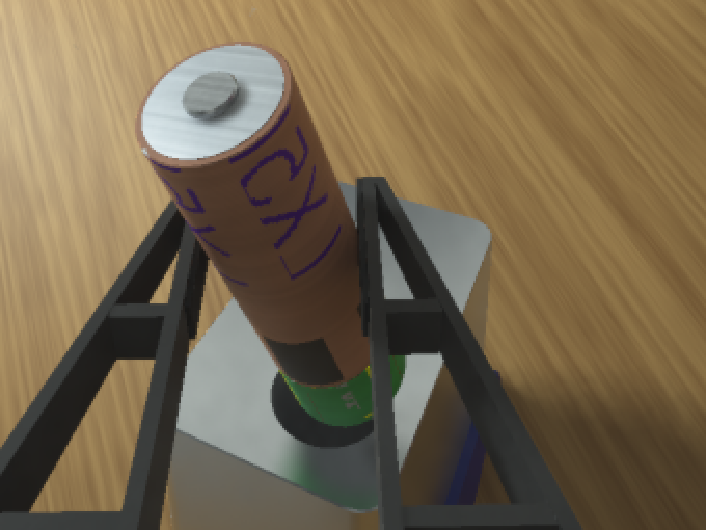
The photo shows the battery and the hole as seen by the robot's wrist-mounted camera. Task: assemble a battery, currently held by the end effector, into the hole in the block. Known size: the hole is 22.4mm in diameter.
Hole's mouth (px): (330, 391)
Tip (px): (348, 363)
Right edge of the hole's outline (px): (390, 390)
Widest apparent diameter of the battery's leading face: 124 px
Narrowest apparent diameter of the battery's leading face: 110 px
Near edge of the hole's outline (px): (330, 448)
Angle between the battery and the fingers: 81.5°
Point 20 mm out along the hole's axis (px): (328, 309)
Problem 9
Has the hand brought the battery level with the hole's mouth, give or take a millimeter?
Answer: No
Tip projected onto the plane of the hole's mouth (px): (349, 409)
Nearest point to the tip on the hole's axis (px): (329, 346)
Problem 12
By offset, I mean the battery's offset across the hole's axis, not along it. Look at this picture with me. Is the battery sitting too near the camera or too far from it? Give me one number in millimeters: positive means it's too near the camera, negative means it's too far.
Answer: +4 mm
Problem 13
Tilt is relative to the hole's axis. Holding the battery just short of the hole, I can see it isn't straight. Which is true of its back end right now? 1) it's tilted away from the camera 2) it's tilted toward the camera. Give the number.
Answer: 2
